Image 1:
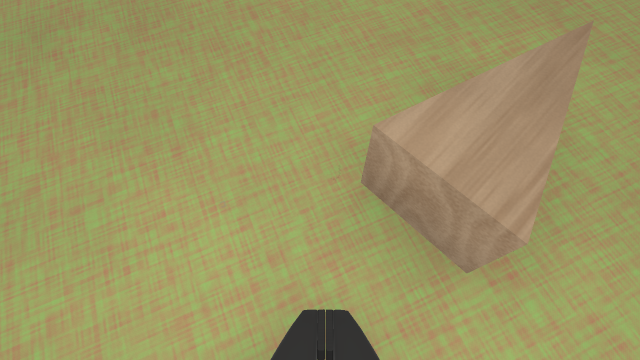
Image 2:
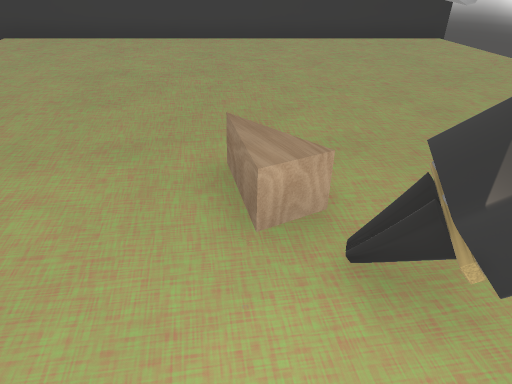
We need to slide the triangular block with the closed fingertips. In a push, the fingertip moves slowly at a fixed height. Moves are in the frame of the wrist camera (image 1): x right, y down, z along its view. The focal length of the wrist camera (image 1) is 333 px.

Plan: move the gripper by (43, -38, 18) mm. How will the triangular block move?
It slides along with almost no turn.
